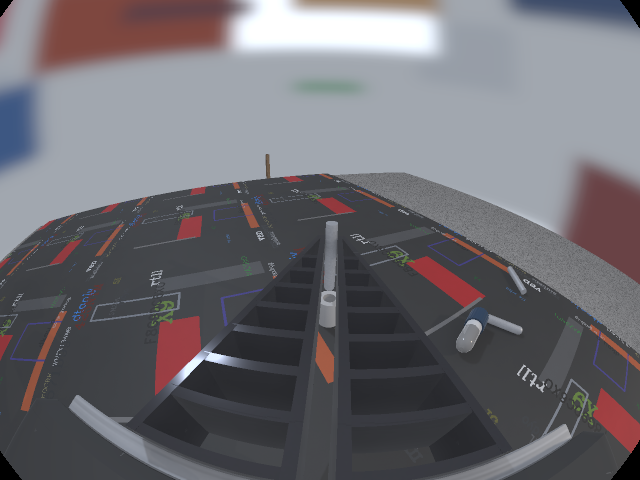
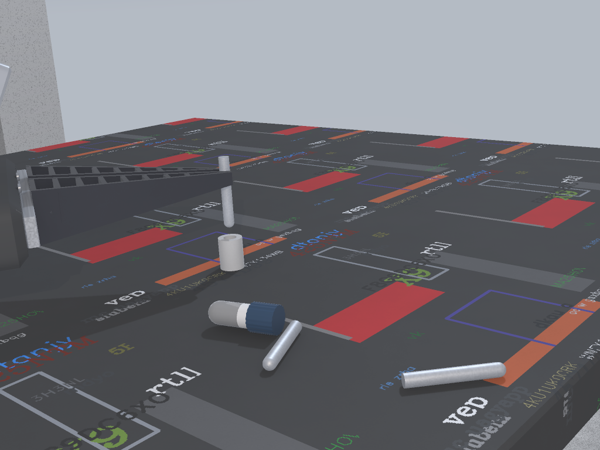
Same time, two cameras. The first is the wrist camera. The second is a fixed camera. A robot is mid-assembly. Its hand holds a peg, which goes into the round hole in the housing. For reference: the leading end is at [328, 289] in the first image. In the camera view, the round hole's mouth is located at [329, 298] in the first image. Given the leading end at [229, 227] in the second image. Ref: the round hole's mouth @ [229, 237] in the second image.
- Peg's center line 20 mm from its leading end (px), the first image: [330, 262]
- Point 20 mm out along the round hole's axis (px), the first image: [330, 272]
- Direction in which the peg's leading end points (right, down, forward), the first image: [-0.01, 0.90, 0.43]
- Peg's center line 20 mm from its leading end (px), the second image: [226, 196]
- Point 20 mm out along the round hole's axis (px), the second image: [227, 206]
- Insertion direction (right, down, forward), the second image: [0.06, 0.96, 0.28]
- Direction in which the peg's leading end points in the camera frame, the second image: [0.06, 0.96, 0.28]
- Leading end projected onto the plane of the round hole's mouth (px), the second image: [230, 237]
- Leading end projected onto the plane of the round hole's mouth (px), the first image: [328, 297]

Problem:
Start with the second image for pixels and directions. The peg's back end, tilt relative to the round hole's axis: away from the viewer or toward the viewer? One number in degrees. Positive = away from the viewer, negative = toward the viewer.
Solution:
0

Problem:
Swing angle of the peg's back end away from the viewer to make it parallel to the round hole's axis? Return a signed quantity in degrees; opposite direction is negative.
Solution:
0

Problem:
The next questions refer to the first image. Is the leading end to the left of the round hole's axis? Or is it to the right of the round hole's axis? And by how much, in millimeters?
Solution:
1 mm left
